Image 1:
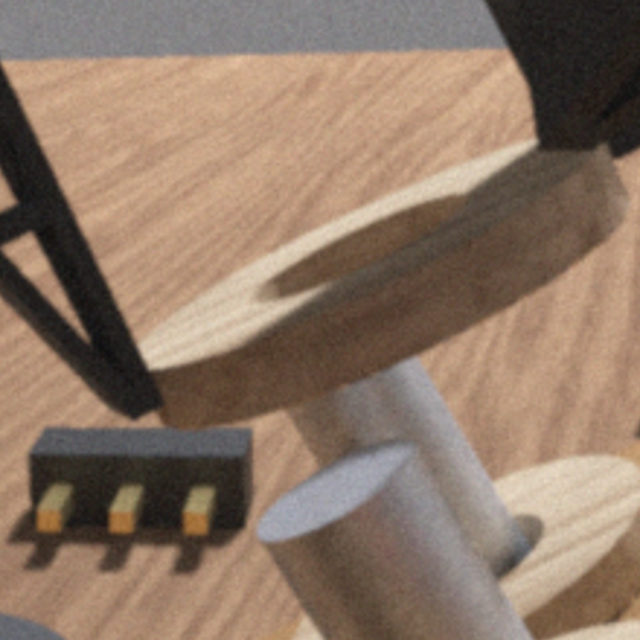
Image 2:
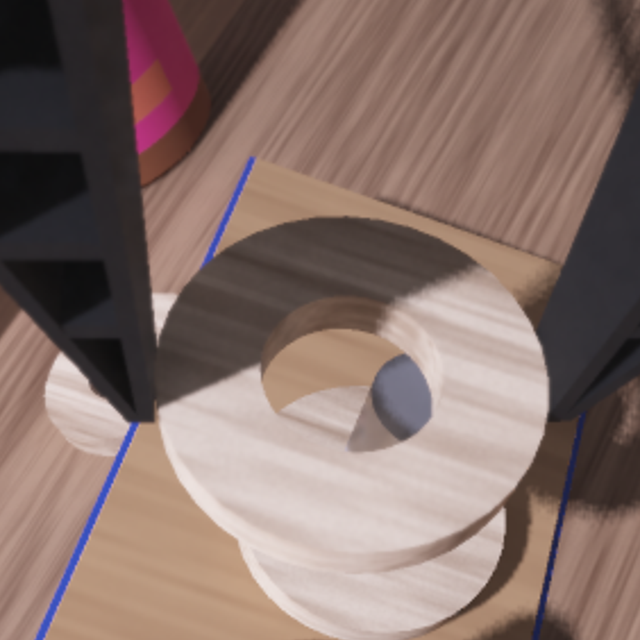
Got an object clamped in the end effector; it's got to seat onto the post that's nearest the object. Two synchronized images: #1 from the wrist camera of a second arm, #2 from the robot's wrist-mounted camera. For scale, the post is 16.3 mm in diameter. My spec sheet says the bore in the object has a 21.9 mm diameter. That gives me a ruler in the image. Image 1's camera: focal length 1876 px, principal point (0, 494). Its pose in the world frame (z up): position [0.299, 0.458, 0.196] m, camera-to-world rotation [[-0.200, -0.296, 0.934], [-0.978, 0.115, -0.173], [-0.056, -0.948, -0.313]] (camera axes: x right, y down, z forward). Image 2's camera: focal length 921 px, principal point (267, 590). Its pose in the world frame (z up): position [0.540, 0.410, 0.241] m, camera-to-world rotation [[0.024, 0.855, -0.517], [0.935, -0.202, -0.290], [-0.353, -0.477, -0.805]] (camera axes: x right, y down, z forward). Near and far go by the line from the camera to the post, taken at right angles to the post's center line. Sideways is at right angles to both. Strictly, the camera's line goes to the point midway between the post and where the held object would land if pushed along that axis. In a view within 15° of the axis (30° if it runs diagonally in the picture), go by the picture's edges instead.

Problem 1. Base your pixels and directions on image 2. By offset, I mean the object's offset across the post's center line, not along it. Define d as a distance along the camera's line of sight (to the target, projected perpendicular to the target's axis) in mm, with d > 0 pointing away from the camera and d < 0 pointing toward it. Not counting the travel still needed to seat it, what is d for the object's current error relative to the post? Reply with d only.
-12.5
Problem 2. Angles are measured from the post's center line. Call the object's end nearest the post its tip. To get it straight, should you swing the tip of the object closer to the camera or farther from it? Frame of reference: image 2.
closer
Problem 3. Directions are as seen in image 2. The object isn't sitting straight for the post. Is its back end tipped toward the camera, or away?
Toward
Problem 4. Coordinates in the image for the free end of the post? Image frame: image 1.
(334, 488)
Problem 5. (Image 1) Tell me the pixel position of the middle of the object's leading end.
(386, 310)
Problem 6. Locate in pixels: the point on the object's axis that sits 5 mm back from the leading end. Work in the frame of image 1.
(363, 262)
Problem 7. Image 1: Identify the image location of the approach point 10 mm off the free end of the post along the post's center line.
(278, 396)
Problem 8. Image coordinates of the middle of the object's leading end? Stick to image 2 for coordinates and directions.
(345, 401)
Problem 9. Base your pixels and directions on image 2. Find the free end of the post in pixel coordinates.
(428, 400)
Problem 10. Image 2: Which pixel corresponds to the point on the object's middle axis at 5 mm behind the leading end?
(350, 378)
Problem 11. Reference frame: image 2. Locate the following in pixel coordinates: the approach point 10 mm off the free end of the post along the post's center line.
(451, 357)
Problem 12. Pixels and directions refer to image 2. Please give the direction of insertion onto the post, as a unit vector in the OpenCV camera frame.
[-0.13, 0.36, 0.92]
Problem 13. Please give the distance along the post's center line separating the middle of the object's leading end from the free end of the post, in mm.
9.5 mm
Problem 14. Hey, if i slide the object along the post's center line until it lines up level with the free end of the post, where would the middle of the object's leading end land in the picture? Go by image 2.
(331, 440)
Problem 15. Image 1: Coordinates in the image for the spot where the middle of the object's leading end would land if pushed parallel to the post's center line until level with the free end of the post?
(436, 394)
